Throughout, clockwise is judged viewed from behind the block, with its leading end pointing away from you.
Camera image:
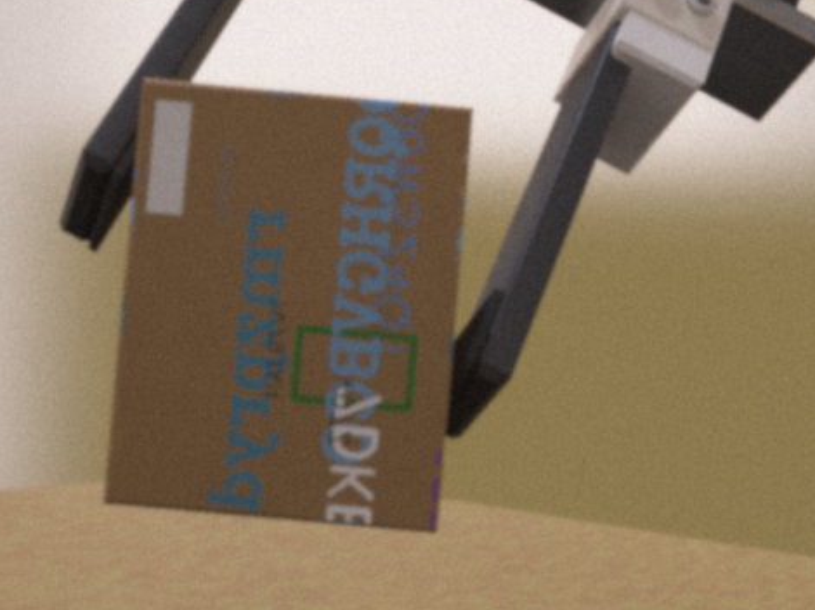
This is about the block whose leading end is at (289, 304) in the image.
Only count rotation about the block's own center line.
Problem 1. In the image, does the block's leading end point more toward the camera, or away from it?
Toward
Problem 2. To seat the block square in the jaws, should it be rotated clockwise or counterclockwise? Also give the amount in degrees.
Counterclockwise, 22.9 deg
